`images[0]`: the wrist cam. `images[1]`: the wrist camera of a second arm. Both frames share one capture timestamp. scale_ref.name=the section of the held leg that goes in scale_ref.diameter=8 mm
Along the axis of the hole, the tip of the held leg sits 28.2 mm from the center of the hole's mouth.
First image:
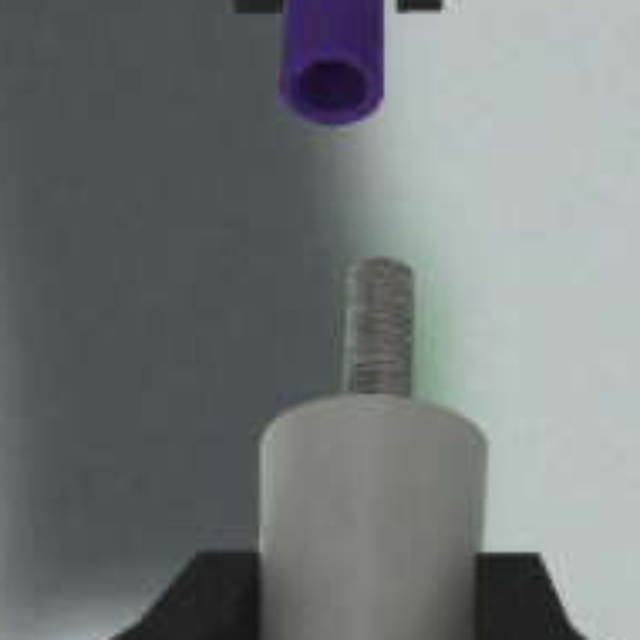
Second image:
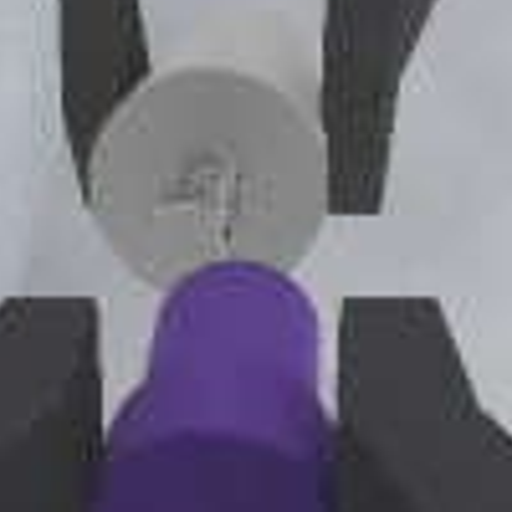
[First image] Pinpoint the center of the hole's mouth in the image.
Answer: [332, 91]

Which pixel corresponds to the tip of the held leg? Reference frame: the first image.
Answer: [382, 273]

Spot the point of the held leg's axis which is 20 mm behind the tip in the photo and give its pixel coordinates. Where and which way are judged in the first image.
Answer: [376, 422]

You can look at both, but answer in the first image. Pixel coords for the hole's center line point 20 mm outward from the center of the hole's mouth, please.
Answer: [329, 212]

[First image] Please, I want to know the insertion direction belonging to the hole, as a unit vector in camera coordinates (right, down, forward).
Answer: [-0.02, -0.85, 0.53]

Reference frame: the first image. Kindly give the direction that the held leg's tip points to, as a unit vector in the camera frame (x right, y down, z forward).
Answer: [0.02, -0.87, 0.49]

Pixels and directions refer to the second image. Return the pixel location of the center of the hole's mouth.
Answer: [237, 336]

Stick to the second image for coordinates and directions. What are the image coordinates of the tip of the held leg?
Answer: [184, 245]

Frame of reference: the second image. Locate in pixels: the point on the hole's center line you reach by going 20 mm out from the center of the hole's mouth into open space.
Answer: [247, 257]

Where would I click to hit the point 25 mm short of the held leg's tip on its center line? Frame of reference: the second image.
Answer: [209, 182]

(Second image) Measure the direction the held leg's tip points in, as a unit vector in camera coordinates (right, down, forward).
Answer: [-0.04, 0.23, -0.97]

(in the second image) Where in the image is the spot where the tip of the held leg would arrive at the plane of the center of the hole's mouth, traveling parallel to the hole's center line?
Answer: [161, 355]

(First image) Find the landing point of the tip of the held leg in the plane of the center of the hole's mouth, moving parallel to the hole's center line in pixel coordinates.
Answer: [381, 98]

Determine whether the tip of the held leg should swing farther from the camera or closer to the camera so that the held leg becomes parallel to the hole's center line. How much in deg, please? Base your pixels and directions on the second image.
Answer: 2° farther

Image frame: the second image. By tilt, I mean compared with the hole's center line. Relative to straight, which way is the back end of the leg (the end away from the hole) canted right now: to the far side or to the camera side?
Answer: Far side

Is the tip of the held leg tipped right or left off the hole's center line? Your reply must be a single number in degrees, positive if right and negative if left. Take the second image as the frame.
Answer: -3

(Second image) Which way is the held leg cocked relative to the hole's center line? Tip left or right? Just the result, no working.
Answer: Left

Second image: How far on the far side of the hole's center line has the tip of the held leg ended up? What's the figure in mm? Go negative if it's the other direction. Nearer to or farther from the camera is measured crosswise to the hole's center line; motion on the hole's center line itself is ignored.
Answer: 3

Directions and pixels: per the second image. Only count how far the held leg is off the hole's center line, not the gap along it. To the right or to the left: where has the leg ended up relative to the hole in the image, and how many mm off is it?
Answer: To the left, 6 mm

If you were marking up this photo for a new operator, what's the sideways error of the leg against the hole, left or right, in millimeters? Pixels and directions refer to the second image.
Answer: Left, 6 mm

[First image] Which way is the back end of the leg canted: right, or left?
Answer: It's canted left.
